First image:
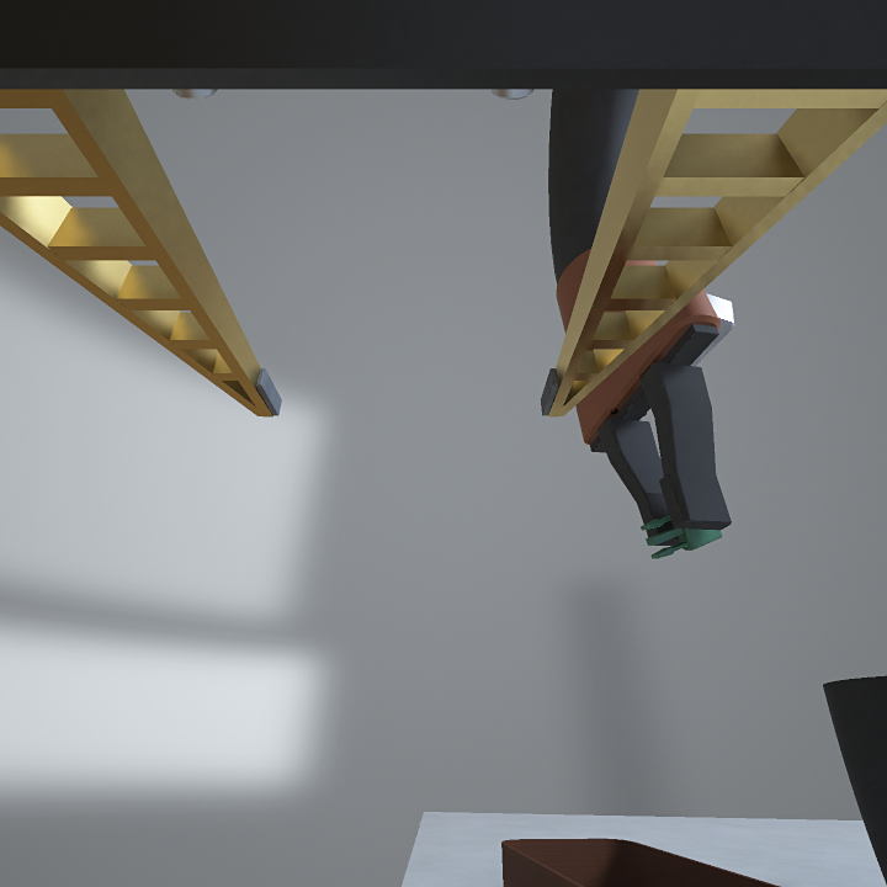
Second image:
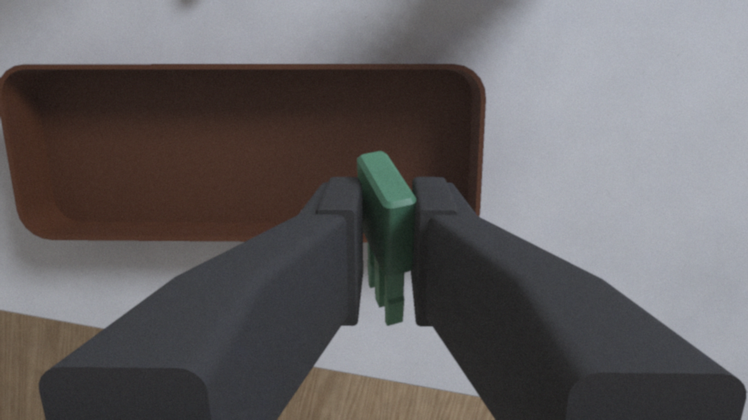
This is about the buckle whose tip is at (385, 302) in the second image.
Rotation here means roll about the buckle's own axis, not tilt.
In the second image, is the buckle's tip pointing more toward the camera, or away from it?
away
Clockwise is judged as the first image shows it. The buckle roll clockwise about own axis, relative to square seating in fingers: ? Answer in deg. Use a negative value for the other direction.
20
